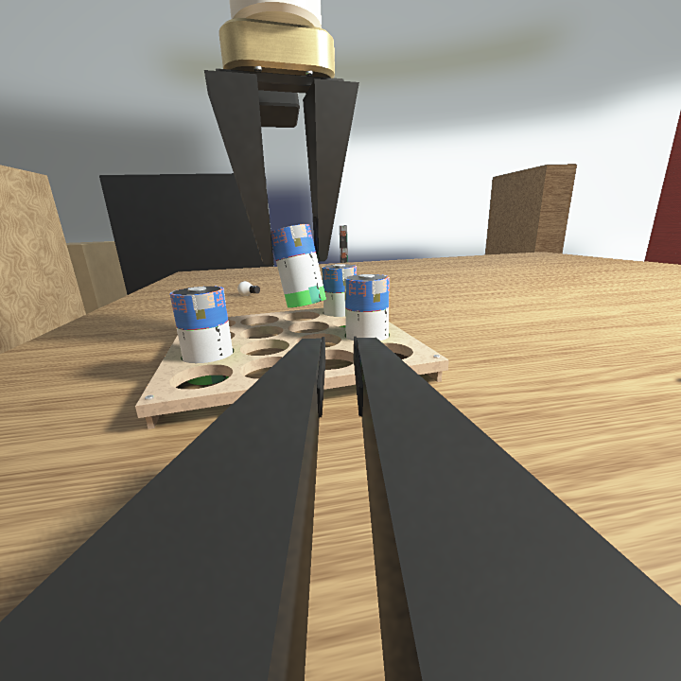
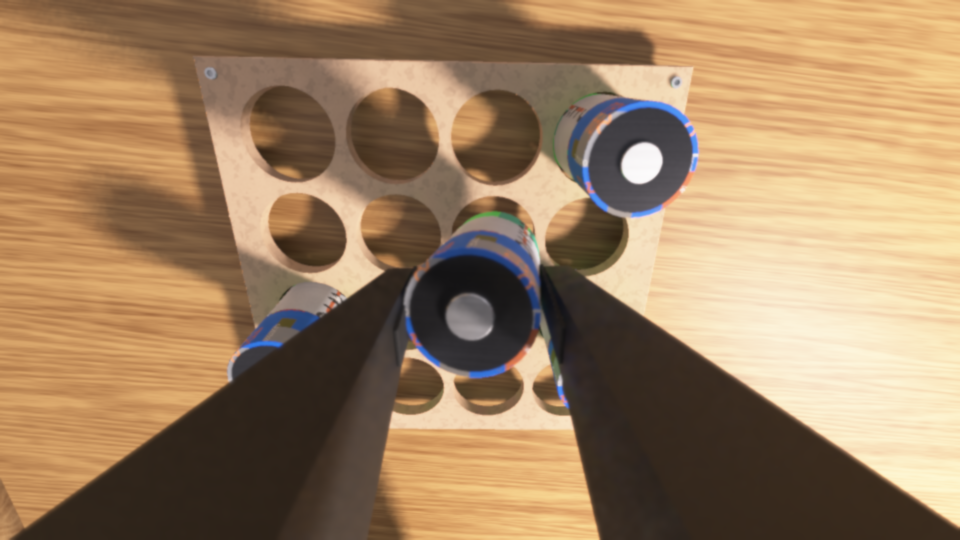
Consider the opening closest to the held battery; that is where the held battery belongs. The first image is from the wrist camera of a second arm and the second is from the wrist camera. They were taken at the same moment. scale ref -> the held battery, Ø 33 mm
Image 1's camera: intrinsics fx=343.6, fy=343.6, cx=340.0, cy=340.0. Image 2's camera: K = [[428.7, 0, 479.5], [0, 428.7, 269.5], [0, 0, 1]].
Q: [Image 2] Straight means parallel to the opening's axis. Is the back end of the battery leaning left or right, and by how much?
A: Left, 7°
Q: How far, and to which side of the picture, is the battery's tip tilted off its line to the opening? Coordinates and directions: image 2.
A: 7° to the right
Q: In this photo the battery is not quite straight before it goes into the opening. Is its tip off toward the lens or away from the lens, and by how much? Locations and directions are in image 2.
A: Away from the lens, 9°
